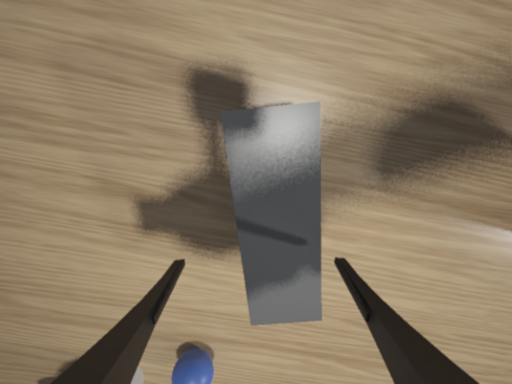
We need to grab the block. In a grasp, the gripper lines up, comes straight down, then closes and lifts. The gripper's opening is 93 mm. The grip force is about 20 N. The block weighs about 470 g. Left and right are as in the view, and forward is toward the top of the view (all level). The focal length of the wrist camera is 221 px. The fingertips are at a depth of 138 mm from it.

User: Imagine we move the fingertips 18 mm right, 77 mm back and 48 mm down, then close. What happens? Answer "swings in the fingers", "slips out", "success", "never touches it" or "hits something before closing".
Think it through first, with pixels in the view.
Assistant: Open fingertips: [228, 299] and [327, 298]
Their height above the table: 24 mm
Way in: clear.
Between the pads: nothing. They close 10 mm to the side of it.
Answer: never touches it

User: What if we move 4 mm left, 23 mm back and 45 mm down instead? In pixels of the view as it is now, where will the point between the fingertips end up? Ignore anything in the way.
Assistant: [254, 251]

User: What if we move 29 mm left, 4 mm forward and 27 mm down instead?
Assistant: [219, 233]

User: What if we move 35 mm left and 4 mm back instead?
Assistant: [204, 265]

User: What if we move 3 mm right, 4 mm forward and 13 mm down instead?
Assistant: [263, 244]

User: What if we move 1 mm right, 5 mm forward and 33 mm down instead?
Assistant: [260, 228]

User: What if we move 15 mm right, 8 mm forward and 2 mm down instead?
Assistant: [282, 247]

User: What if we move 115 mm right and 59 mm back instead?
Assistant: [422, 332]
